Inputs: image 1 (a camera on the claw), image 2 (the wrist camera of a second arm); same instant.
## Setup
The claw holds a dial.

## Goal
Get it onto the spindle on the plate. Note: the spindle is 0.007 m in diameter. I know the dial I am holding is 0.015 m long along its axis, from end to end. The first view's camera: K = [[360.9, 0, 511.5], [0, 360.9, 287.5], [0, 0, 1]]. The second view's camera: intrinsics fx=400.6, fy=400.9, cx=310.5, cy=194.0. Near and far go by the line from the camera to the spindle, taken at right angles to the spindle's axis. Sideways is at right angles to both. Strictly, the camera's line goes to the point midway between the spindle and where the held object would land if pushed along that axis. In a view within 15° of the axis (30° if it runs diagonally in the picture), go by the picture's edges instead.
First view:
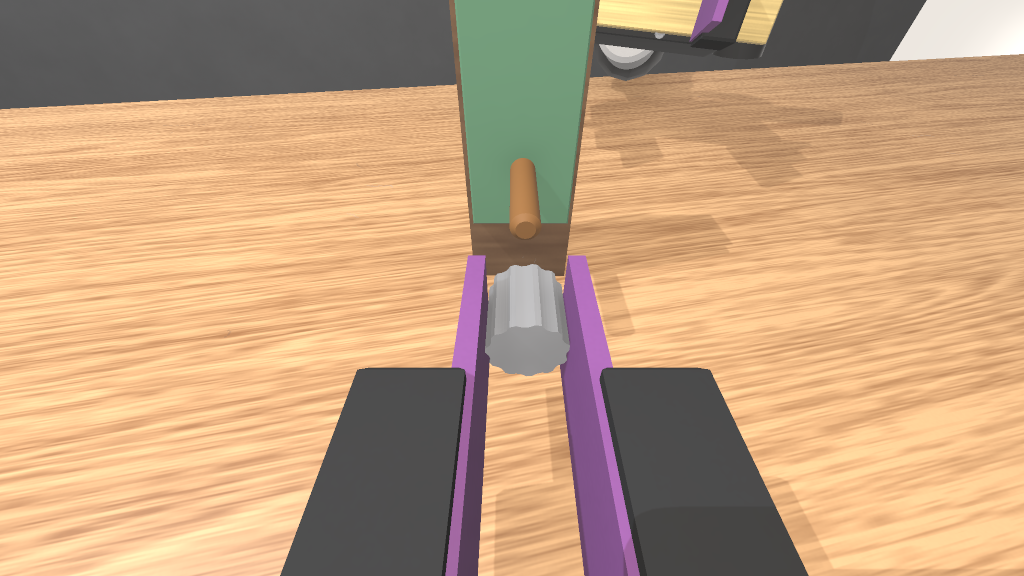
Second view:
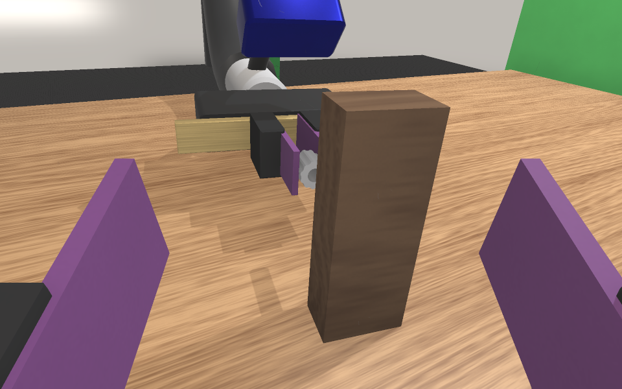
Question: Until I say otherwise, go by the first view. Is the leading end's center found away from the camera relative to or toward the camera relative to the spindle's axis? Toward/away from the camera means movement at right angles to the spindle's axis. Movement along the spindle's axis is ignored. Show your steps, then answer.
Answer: The first view: leading end at (525, 291), spindle at (525, 230)
The second view: leading end at (314, 175), spindle at (323, 172)
Let g be the gap along the axis, d the offset away from the first view's camera, and s the offset to the right in the first view
s ≈ -0.6 mm
In the first view it looks 12.4 mm out along the axis: 0.56 g + 0.83 d + 0.01 s = 12.4
In the second view it looks 1.5 mm out along the axis: 0.54 g - 0.64 d + 0.55 s = 1.5
Solving: g = 11.7 mm, d = 7.0 mm
So: Away
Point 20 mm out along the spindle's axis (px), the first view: (528, 294)
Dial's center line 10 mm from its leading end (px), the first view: (526, 329)
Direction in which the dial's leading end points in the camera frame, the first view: [0.00, -0.69, 0.72]
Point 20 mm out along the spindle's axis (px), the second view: (310, 155)
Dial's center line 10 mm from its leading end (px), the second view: (308, 167)
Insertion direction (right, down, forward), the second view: [0.30, 0.47, -0.83]
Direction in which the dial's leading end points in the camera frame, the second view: [0.30, 0.46, -0.84]
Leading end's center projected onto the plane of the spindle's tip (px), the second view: (322, 186)
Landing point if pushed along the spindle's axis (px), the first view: (524, 256)
